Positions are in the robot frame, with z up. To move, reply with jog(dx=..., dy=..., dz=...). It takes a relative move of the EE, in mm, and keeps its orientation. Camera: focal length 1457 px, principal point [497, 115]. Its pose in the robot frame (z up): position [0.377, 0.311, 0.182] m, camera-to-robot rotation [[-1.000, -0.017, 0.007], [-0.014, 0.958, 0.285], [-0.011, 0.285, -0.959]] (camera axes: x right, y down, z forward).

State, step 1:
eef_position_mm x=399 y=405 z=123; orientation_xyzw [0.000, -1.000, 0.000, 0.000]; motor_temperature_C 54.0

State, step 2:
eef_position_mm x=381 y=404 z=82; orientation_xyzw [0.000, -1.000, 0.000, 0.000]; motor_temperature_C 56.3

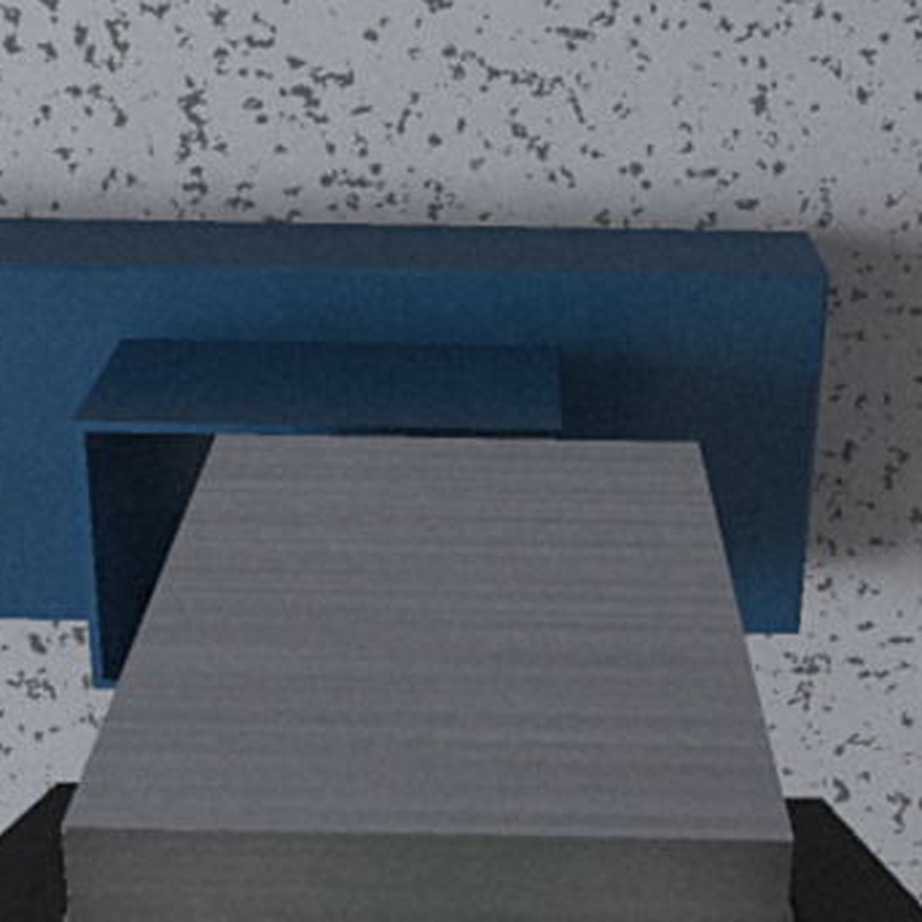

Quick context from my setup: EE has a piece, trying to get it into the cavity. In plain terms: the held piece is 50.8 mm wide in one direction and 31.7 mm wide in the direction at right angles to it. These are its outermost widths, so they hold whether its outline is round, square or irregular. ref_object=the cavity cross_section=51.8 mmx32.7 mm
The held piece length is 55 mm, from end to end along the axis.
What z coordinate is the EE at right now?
82

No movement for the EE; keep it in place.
jog(dx=0, dy=0, dz=0)
